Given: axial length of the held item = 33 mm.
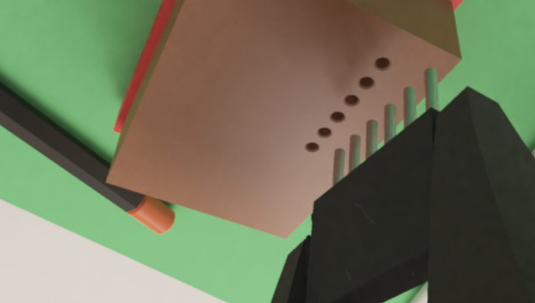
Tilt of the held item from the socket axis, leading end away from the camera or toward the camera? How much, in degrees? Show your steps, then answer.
Leading end at [380, 115]
30 mm back along its center line: [378, 274]
If it were straight, that would be at [388, 268]
The difference has a component of 6.1 px away from the camera
At about 3.42 px/mm, that's 6.1 / 3.42 = 1.8 mm
Its tail end leans asin(1.8 / 30) = 3° that way, so its leading end points toward the camera
=> Toward, 3°

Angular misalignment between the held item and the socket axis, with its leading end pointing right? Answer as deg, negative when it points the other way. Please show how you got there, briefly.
Leading end at [380, 115]
30 mm back along its center line: [378, 274]
If it were straight, that would be at [388, 268]
The difference has a component of 9.3 px left
At about 6.98 px/mm, that's 9.3 / 6.98 = 1.3 mm
Its tail end leans asin(1.3 / 30) = 2° that way, so its leading end points right
=> +2

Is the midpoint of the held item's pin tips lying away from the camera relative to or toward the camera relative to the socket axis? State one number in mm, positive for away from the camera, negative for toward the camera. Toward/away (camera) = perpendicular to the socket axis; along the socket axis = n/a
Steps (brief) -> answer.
Leading end at [380, 115], socket at [344, 109]
Gap along the axis ≈ 8.0 mm
Pushed straight in, it lands at [379, 83]
Its miss has a component of 24.6 px toward the camera
Scale that way ≈ 3.96 px/mm
Offset = 24.6 / 3.96 = 6.2 mm
=> -6.2

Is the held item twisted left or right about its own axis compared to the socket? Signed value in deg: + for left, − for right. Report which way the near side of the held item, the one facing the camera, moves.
-3

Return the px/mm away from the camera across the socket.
3.8

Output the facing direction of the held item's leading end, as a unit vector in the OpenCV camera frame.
[0.07, -0.85, 0.52]
